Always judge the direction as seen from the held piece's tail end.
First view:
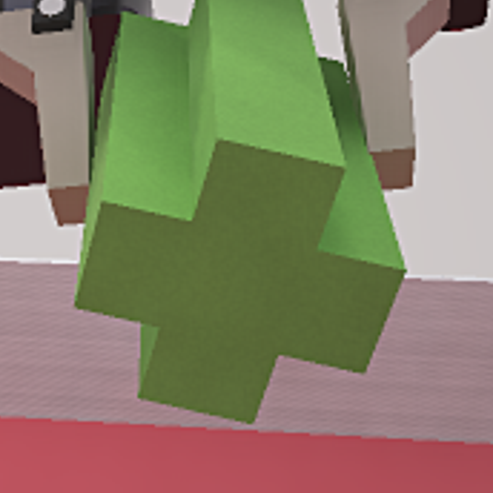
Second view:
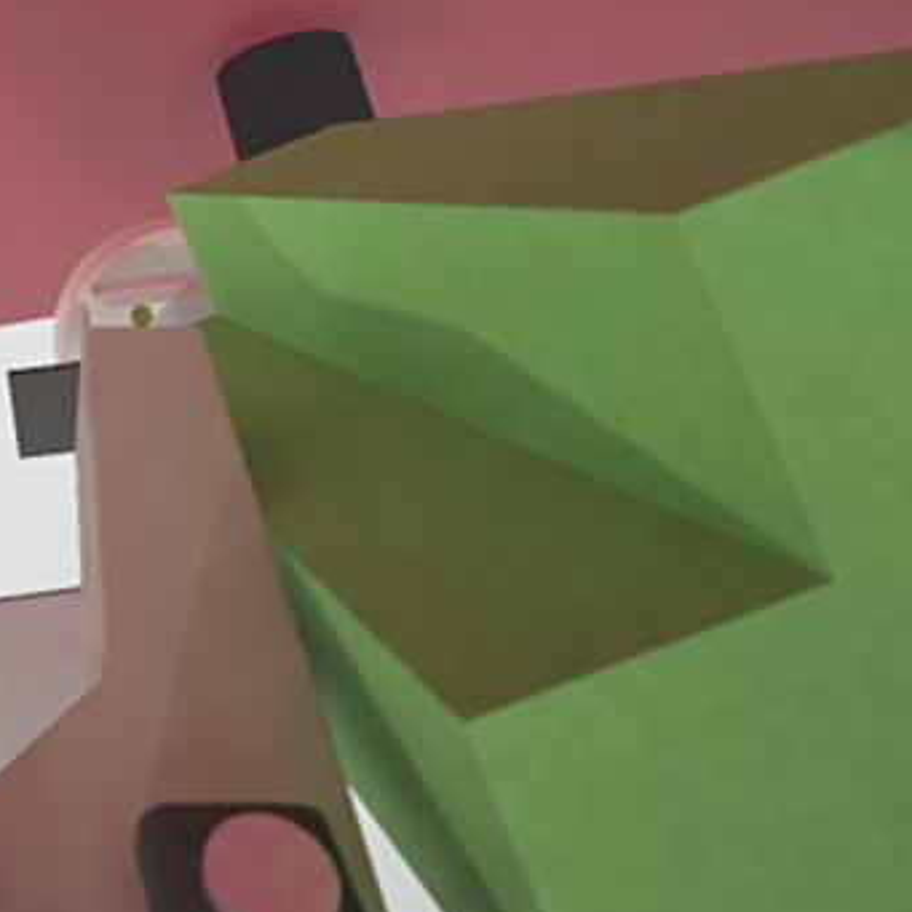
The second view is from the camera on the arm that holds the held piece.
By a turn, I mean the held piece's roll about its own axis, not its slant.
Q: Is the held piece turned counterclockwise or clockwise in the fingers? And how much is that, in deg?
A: 21 degrees counterclockwise
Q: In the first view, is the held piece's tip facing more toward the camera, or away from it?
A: toward
